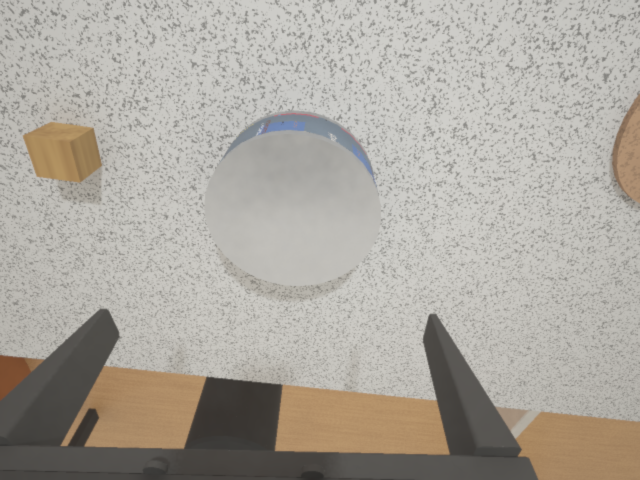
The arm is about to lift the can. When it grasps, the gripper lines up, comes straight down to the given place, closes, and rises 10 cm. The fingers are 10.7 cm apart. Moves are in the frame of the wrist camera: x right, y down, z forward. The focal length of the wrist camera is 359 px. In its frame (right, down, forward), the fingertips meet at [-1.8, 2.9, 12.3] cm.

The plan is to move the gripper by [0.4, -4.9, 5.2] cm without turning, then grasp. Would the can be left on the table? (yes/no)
no

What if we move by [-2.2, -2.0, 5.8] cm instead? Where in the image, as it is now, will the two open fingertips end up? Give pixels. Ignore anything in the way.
[136, 255] and [347, 257]

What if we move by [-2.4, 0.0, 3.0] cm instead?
[97, 305] and [348, 309]

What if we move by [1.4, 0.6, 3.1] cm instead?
[189, 319] and [437, 323]

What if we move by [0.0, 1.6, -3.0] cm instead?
[48, 409] and [460, 417]

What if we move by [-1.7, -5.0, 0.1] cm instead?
[66, 178] and [375, 181]

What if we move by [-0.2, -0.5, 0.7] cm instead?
[117, 304] and [413, 309]

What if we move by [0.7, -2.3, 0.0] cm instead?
[134, 254] and [446, 258]
